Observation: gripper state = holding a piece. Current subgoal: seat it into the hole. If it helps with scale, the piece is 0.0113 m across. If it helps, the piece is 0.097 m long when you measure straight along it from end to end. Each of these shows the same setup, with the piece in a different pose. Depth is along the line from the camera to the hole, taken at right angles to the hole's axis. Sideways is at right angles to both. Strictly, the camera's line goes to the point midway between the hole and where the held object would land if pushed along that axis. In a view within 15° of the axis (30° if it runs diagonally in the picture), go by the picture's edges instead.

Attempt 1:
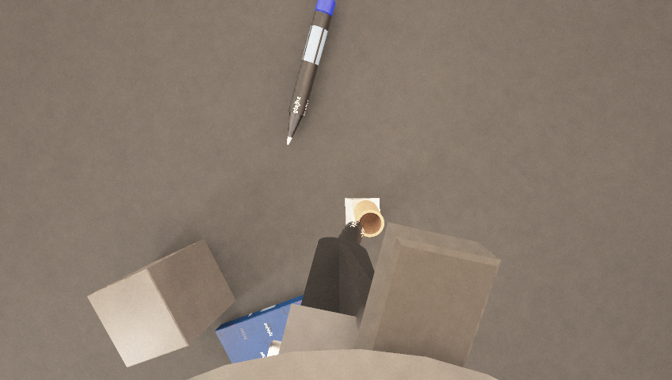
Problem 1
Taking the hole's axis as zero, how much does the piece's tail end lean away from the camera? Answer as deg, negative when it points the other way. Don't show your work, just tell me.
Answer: -5
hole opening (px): [370, 223]
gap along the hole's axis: 0.4 mm

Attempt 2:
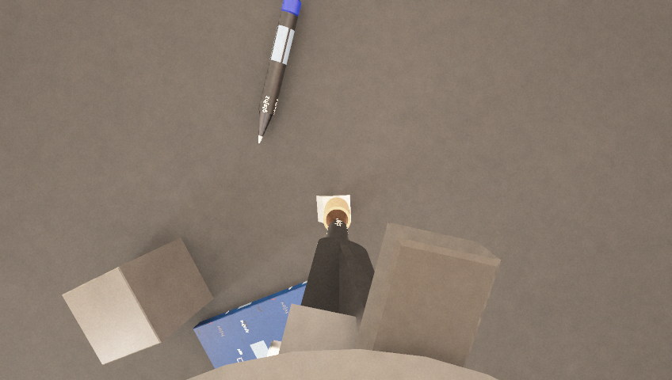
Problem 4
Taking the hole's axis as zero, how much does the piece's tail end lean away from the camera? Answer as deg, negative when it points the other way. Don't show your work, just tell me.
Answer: 0
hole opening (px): [337, 220]
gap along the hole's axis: 2.6 mm

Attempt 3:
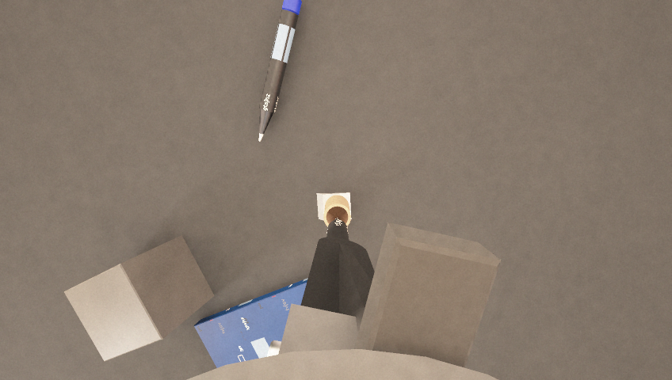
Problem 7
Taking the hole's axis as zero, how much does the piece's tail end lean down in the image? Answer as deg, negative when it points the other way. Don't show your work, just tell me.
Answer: 0
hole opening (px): [337, 217]
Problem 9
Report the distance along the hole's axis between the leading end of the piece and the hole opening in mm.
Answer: Hard to tell when looking along the axis: about 0 to 9 mm. A side view would settle it.

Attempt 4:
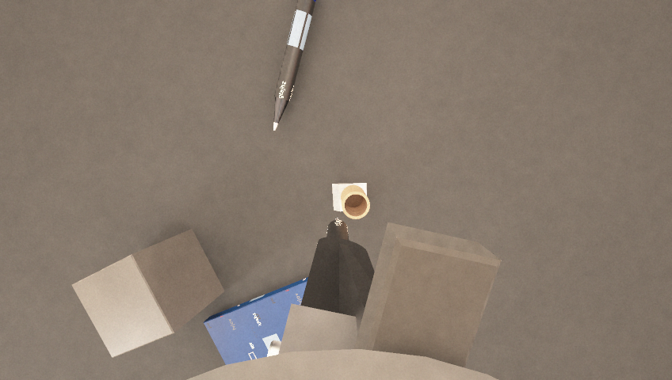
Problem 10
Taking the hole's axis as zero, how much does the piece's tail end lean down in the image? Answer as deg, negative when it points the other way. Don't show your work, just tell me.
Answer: 1
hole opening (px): [355, 205]
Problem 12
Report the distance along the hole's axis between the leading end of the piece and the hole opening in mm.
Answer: Hard to tell when looking along the axis: about 0 to 4 mm. A side view would settle it.

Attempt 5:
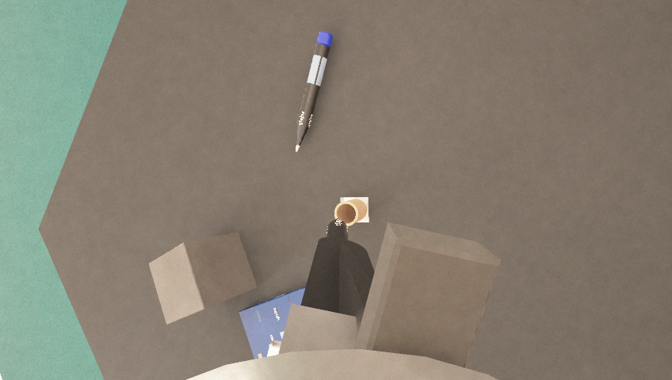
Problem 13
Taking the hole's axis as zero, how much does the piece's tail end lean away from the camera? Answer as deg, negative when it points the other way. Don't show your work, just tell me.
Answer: -13
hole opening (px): [346, 213]
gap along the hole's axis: 27.1 mm

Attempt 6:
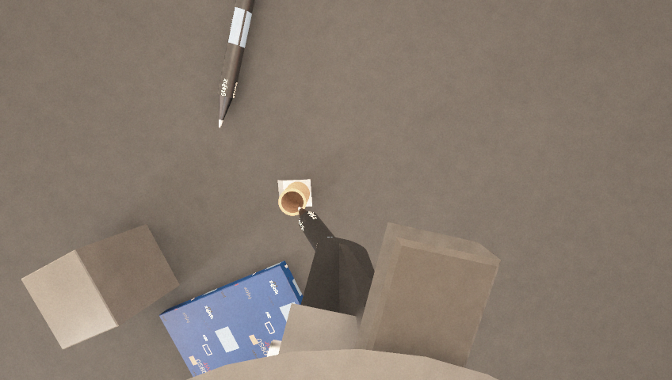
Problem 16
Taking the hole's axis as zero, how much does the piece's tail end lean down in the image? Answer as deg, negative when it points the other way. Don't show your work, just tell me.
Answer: 6
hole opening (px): [292, 202]
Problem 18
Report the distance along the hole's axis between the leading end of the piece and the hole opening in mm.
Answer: Hard to tell when looking along the axis: about 0 to 13 mm. A side view would settle it.

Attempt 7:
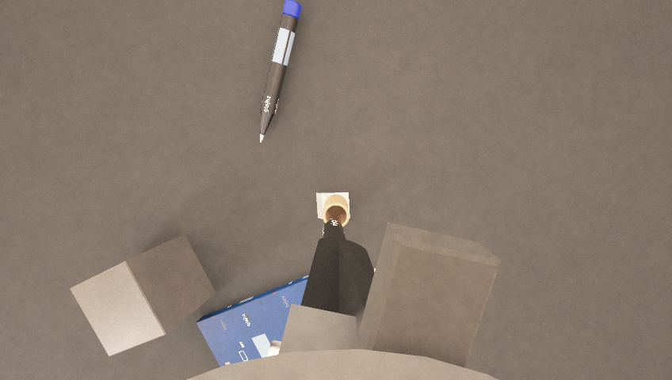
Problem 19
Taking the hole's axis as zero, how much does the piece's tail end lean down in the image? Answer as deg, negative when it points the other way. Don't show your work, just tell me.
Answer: 0
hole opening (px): [336, 215]
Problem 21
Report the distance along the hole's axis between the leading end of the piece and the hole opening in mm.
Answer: Hard to tell when looking along the axis: about 0 to 15 mm. A side view would settle it.

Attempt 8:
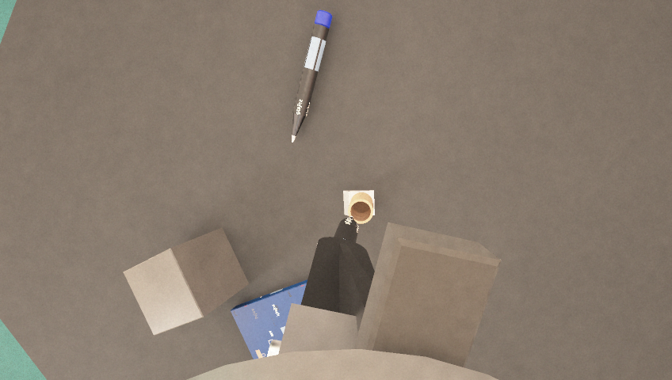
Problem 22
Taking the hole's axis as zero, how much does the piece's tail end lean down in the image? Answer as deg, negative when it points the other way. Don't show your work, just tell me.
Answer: 2
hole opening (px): [360, 211]
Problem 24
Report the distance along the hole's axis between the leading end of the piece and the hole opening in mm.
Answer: Hard to tell when looking along the axis: about 4 to 28 mm. A side view would settle it.
